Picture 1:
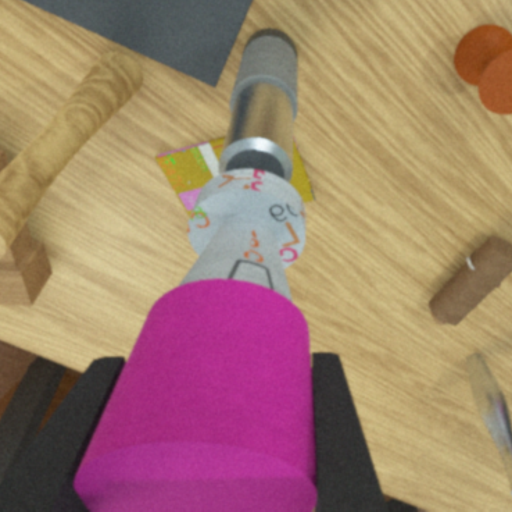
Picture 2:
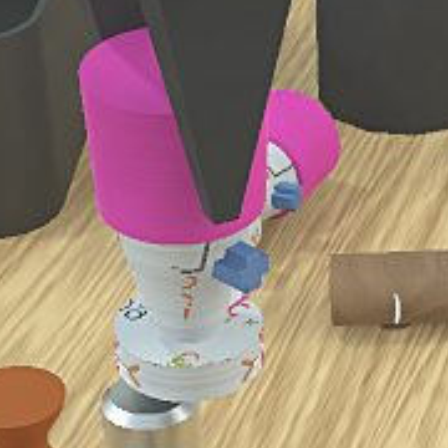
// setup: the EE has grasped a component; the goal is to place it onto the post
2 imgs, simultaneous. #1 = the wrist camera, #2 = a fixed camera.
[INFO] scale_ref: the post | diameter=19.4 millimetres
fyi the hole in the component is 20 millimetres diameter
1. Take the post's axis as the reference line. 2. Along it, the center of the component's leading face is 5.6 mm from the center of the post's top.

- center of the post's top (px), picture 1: [255, 174]
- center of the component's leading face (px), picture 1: [251, 214]
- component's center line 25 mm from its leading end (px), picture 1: [237, 289]
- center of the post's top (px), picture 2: [149, 391]
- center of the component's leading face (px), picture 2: [190, 358]
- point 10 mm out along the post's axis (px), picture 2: [145, 349]
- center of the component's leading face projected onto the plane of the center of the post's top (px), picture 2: [191, 382]
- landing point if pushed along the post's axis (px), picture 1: [252, 201]

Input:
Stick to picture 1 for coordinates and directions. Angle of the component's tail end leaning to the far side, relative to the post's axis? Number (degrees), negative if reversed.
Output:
1

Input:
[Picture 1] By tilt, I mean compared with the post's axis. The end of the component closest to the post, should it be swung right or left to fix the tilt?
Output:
It should be swung left.

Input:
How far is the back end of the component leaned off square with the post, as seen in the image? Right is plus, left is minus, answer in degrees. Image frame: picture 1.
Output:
-2°

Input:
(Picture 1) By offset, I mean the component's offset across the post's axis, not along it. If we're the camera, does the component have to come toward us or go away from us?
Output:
toward us

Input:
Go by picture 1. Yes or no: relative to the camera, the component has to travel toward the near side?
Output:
Yes

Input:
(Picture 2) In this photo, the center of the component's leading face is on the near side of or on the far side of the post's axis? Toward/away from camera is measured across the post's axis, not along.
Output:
far side

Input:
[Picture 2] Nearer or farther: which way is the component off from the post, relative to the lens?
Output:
Farther
